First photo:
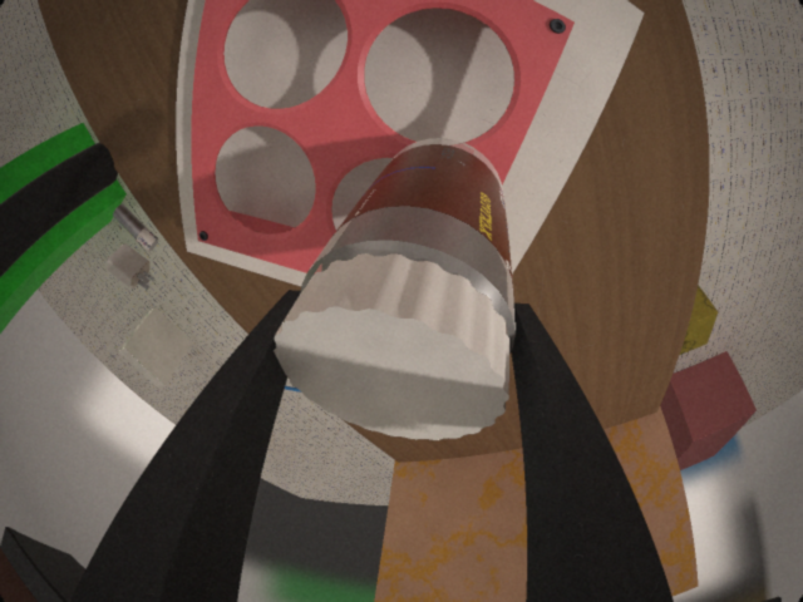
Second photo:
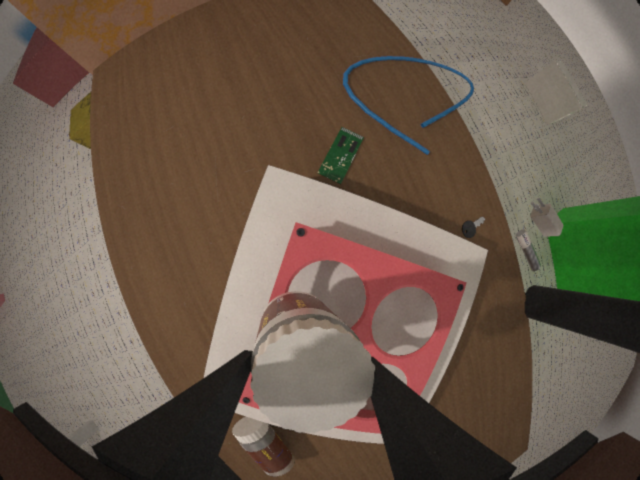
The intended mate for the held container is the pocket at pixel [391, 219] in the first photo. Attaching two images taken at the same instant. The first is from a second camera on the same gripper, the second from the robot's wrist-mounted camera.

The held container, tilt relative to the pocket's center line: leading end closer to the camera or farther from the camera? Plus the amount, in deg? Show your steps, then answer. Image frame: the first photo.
If it were straight, the held container would be seen about 22° from end-on
It's seen about 25° from end-on
Its tail end leans 25 - 22 = 3° farther from the camera, so its leading end points closer to the camera
Answer: closer, 3°
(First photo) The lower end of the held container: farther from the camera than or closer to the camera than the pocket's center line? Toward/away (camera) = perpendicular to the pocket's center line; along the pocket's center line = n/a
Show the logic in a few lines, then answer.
The first photo: leading end at (441, 195), pocket at (391, 219)
The second photo: leading end at (296, 325), pocket at (327, 300)
Let g be the gap along the axis, d the offset away from the first photo's camera, and s the offset to the right in the first photo
s ≈ 18.0 mm
In the first photo it looks -14.8 mm out along the axis: 0.46 g + 0.88 d - 0.13 s = -14.8
In the second photo it looks 7.7 mm out along the axis: 0.23 g - 0.82 d - 0.52 s = 7.7
Solving: g = 8.3 mm, d = -18.5 mm
Answer: closer
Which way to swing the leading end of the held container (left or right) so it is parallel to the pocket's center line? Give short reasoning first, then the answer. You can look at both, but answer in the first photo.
Leading end at (441, 195)
50 mm back along its center line: (417, 279)
If it were straight, that would be at (441, 272)
The difference has a component of 20.8 px left
At about 4.1 px/mm, that's 20.8 / 4.1 = 5.1 mm
Its tail end leans asin(5.1 / 50) = 6° that way, so its leading end points right
Answer: left
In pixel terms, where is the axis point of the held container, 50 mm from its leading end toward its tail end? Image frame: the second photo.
(304, 352)
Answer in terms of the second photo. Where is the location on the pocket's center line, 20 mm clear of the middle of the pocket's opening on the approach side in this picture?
(330, 307)
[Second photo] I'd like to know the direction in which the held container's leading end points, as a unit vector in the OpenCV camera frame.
[-0.17, 0.08, 0.98]
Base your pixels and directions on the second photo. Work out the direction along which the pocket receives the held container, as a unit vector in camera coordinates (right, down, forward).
[-0.06, 0.03, 1.00]
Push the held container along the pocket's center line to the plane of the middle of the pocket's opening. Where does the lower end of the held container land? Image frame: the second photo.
(296, 321)
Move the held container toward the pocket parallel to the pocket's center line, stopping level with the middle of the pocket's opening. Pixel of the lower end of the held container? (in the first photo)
(441, 187)
